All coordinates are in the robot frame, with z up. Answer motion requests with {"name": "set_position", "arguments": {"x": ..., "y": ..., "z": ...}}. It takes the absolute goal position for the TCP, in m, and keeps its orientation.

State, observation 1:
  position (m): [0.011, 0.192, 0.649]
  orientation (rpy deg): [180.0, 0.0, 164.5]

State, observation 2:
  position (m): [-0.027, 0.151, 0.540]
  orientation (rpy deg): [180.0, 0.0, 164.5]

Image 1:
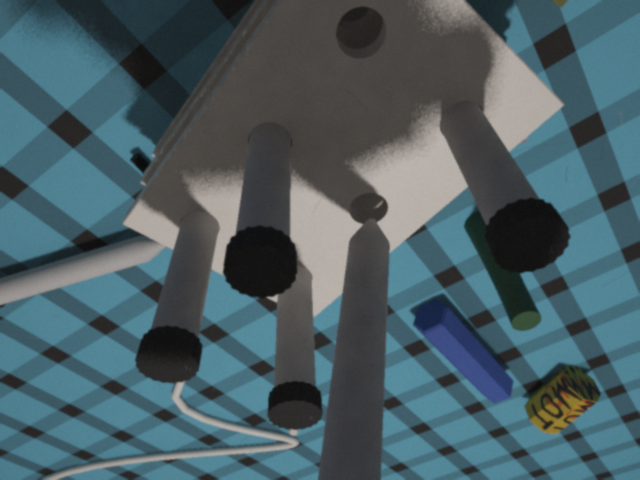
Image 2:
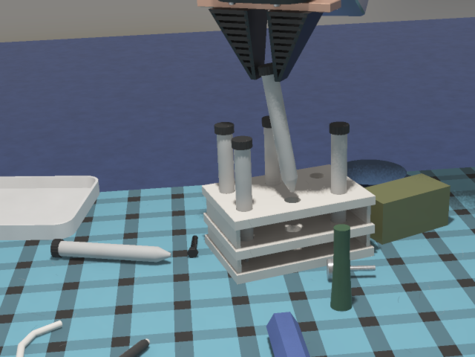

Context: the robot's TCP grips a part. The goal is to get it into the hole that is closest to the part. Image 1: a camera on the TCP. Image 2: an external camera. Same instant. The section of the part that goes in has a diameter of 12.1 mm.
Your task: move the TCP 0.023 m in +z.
{"name": "set_position", "arguments": {"x": -0.027, "y": 0.151, "z": 0.563}}
